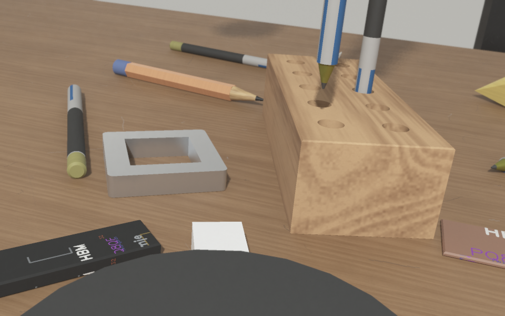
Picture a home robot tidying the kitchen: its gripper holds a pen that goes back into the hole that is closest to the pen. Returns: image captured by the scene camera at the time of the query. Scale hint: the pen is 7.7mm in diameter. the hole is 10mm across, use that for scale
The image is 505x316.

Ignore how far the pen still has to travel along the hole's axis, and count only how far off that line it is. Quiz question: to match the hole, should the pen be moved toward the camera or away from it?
Toward it
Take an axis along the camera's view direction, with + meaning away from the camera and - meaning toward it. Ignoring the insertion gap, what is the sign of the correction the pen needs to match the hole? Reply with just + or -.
-
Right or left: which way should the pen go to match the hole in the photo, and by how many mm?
Right, 4.6 mm
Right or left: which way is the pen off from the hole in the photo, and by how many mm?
Left, 4.6 mm
